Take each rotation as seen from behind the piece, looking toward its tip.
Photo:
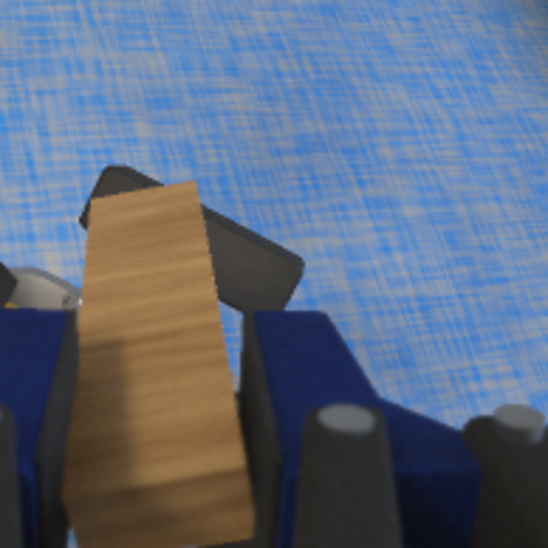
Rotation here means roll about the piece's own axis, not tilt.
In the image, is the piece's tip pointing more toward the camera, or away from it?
away
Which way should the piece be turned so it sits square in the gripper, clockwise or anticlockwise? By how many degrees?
11 degrees clockwise
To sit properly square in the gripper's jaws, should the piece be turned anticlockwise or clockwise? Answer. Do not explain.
clockwise
